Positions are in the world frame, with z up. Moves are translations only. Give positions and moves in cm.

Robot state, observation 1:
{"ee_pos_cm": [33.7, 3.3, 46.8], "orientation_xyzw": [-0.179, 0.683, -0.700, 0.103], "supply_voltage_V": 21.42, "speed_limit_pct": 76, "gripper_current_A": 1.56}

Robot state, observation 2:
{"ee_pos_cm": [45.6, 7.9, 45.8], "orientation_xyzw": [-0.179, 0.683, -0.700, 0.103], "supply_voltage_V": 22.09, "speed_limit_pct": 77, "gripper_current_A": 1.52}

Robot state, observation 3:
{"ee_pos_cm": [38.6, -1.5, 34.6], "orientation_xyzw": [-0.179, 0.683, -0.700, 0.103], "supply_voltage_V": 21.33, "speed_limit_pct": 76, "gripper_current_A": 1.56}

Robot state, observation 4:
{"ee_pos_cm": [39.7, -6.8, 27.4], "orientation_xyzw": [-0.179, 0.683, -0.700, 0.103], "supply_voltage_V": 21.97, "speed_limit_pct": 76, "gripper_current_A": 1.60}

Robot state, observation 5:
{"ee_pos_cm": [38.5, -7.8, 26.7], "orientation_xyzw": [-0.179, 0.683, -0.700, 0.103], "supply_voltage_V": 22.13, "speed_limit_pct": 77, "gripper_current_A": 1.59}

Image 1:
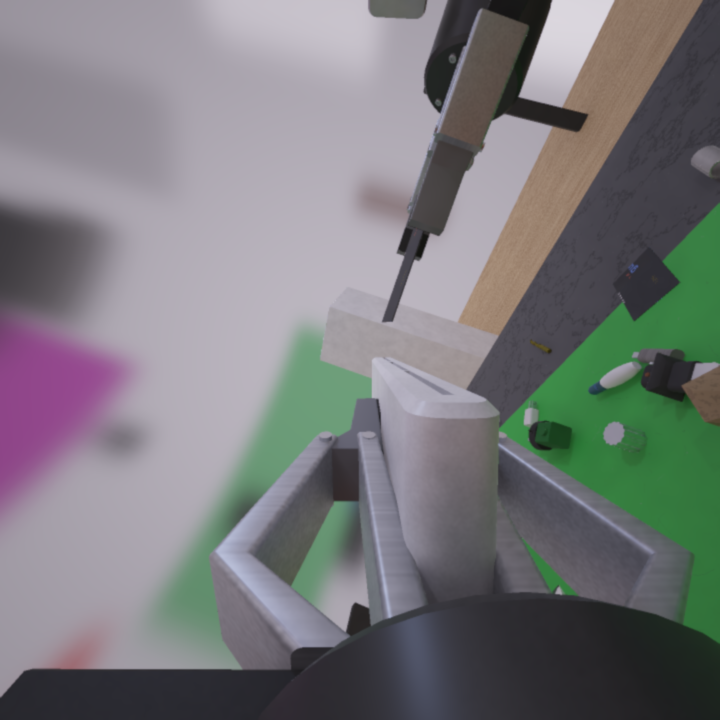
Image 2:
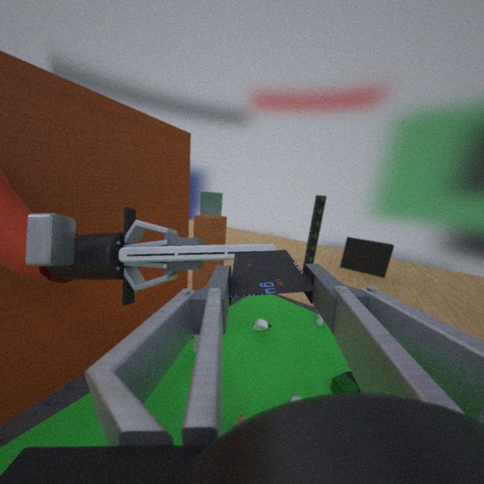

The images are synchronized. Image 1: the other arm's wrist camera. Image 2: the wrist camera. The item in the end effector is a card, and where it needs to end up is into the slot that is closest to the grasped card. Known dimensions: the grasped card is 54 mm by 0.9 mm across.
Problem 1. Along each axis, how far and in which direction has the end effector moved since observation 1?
[4.8, -11.1, -20.1]
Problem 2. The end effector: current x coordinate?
38.5 cm
